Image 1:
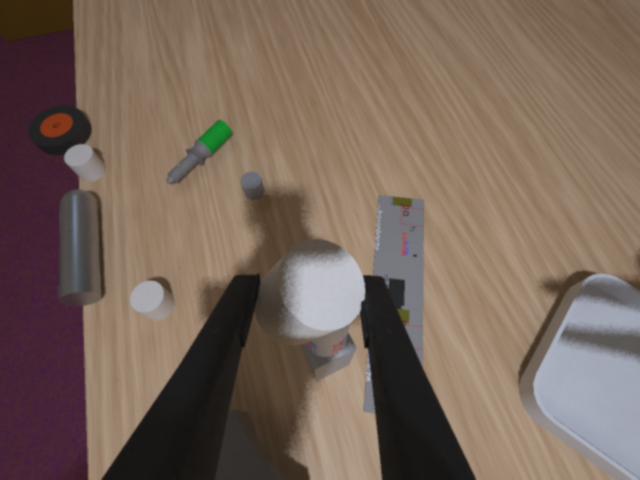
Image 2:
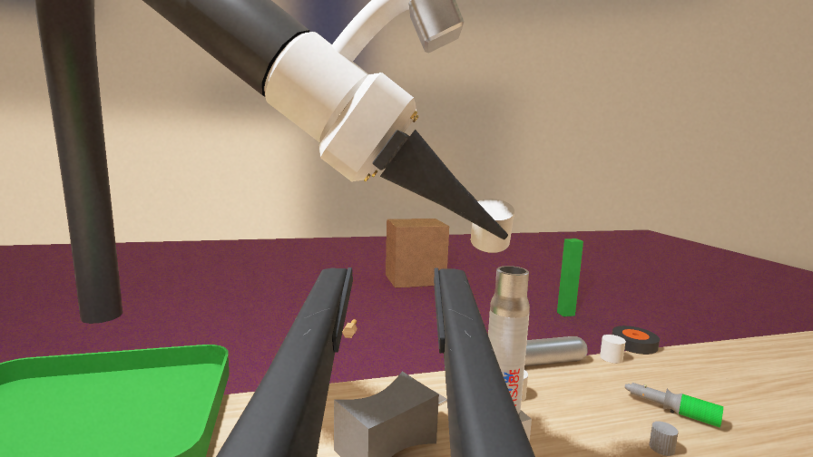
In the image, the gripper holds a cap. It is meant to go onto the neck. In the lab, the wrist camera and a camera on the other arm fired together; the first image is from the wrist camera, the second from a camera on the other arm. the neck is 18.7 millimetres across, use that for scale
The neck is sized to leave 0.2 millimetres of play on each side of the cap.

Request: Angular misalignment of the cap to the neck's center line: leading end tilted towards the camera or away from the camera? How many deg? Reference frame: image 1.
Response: 4 degrees away
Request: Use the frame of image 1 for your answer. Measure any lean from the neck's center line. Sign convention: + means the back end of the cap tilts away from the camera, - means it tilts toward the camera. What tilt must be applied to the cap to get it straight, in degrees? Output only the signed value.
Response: +4
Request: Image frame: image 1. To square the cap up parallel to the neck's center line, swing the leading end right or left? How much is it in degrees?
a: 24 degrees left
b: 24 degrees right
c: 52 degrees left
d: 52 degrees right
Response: b
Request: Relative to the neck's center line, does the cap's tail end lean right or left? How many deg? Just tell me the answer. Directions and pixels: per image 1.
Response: 24 degrees right
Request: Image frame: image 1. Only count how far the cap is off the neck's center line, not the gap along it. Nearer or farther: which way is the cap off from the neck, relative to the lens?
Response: Nearer
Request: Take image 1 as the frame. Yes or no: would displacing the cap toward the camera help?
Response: No
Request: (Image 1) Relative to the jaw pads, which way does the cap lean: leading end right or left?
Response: Left
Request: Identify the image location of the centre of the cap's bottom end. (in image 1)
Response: (291, 305)
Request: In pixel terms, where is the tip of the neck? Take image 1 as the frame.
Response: (327, 281)
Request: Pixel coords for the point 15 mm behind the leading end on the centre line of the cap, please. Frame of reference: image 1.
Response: (310, 291)
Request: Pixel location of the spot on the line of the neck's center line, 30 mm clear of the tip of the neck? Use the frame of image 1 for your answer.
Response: (328, 243)
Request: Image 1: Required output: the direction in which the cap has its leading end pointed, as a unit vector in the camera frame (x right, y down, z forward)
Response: [-0.40, 0.38, 0.83]
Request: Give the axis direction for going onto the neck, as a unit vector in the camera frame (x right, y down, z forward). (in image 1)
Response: [0.01, 0.44, 0.90]
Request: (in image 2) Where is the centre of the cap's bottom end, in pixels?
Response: (489, 241)
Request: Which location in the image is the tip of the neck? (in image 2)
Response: (512, 270)
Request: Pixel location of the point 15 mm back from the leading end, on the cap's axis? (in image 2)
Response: (492, 220)
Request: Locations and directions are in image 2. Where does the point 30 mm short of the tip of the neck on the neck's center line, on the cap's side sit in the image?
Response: (516, 220)
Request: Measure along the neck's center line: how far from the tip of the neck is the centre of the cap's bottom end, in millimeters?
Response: 14.6 mm
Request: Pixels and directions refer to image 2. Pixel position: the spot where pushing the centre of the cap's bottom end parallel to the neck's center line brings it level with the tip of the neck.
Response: (488, 264)
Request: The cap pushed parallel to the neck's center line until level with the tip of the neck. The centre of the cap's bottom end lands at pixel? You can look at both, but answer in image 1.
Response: (294, 317)
